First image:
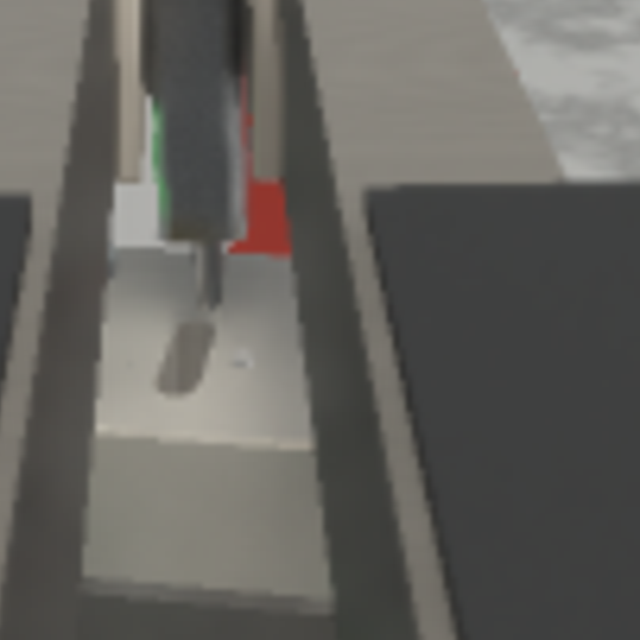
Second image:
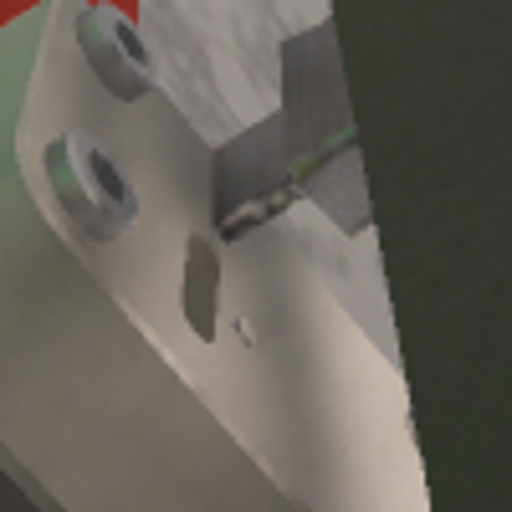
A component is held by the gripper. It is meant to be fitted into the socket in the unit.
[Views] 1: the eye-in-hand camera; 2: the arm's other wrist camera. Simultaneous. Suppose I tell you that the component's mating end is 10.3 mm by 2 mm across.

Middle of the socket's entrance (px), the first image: (186, 356)
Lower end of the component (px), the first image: (211, 280)
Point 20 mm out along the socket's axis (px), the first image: (182, 117)
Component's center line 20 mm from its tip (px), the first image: (199, 58)
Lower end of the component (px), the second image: (220, 196)
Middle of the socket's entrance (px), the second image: (201, 285)
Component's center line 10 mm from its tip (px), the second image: (341, 120)
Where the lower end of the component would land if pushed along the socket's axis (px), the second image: (210, 202)
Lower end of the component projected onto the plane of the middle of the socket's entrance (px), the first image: (211, 289)
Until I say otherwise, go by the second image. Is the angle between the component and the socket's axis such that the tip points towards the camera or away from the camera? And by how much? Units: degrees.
Away, 2.3 degrees
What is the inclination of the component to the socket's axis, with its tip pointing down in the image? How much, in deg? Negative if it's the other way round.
0.8
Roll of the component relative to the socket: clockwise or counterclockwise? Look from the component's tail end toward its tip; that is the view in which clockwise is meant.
Counterclockwise
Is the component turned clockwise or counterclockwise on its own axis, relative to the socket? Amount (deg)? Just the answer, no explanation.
Counterclockwise, 6.4 degrees
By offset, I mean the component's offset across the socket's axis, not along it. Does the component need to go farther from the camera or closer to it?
Closer to the camera, by 10.3 mm.
